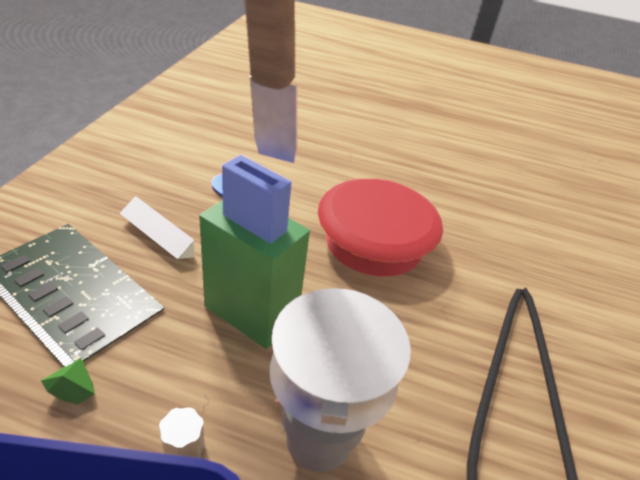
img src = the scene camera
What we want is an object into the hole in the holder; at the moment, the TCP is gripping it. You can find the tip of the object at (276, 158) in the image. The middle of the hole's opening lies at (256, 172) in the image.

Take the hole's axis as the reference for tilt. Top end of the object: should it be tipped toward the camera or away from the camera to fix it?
away
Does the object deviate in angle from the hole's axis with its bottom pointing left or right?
right
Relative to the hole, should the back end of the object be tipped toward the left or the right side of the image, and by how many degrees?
Toward the right side, 5 degrees
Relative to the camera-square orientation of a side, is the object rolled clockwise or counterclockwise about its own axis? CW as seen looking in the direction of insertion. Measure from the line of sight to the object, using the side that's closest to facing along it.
clockwise
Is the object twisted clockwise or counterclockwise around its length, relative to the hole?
counterclockwise
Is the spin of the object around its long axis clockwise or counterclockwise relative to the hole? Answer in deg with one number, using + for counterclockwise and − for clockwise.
16
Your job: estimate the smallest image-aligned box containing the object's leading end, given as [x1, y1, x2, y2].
[258, 153, 294, 163]
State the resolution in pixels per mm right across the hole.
2.4
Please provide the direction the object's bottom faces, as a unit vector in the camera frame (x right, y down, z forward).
[-0.03, 0.66, 0.75]
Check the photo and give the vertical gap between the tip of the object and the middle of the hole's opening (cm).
0.72
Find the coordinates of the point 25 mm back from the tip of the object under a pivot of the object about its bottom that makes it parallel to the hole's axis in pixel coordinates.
(280, 102)
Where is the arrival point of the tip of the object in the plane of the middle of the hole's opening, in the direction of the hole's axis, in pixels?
(275, 172)
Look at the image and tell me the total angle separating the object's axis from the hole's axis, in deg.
8
